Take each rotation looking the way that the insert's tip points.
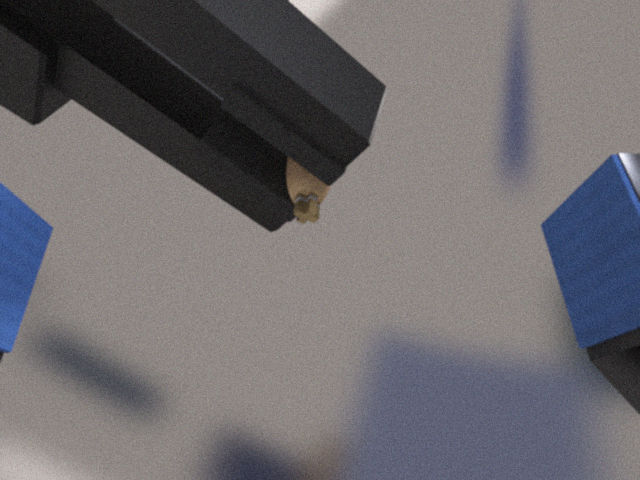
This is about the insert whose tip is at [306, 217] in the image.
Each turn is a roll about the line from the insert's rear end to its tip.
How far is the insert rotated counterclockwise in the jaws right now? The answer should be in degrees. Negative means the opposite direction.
0.0
